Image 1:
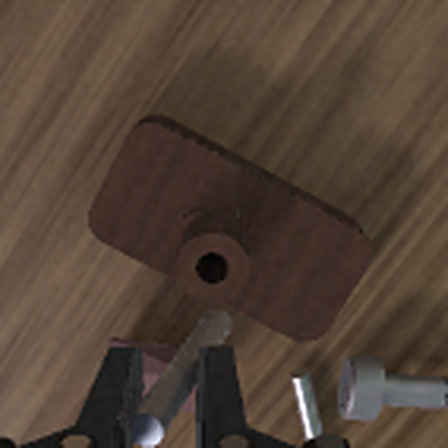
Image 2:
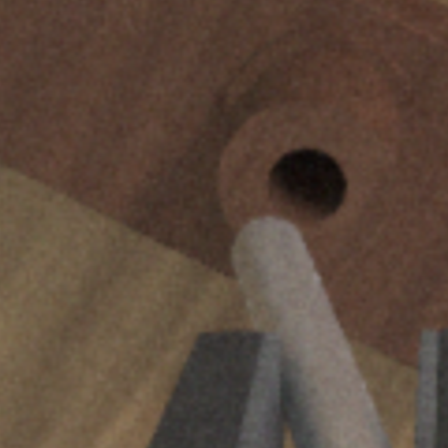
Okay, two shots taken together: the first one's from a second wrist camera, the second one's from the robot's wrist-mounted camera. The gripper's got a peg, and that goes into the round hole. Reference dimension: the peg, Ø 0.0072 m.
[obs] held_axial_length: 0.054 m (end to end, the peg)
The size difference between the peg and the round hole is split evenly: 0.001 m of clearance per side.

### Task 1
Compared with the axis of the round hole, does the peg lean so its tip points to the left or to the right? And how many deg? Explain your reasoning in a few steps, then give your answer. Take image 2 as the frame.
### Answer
Tip at [267, 250]
30 mm back along its center line: [321, 392]
If it were straight, that would be at [230, 390]
The difference has a component of 88.4 px to the right
At about 11.8 px/mm, that's 88.4 / 11.8 = 7.5 mm
Its back end leans asin(7.5 / 30) = 14° that way, so its tip points to the left
Answer: 14 deg left
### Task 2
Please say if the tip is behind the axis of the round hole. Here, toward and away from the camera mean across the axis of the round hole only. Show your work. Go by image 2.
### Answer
Image 2: tip at [267, 250], round hole at [307, 185]
Image 1: tip at [218, 322], round hole at [212, 268]
Let g be the gap along the axis, d the offset away from image 2's camera, and s the offset to the right in image 2
s ≈ -2.5 mm
In image 2 it looks 7.2 mm out along the axis: 0.37 g + 0.93 d + 0.01 s = 7.2
In image 1 it looks 13.2 mm out along the axis: 0.34 g - 0.92 d - 0.22 s = 13.2
Solving: g = 28.0 mm, d = -3.4 mm
Answer: no
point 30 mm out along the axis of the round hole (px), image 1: [211, 309]
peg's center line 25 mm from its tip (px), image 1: [189, 364]
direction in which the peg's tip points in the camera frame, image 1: [0.26, -0.25, 0.93]
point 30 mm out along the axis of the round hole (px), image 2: [282, 293]
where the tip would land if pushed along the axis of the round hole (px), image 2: [292, 153]
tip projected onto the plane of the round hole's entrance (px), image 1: [217, 281]
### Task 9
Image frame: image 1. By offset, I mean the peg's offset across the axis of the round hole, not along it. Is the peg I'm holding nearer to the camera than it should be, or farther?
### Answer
It's farther than it should be.
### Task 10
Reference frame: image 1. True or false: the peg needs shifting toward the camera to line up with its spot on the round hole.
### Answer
True
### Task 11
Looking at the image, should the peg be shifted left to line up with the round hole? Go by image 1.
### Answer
Yes
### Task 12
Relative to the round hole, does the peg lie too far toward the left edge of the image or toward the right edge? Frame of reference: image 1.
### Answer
It lies too far toward the right edge.
